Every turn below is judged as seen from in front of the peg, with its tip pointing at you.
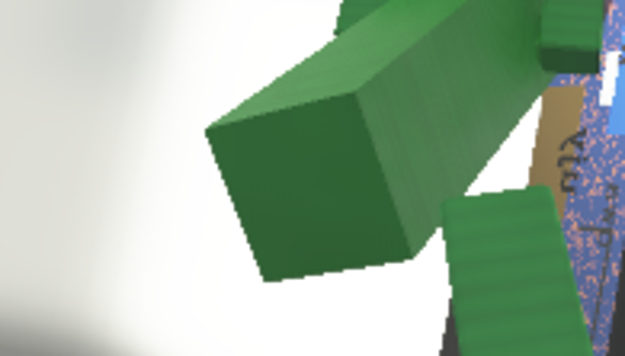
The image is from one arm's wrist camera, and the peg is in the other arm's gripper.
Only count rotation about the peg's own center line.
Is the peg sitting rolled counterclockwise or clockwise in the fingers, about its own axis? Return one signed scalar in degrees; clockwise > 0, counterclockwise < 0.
-19
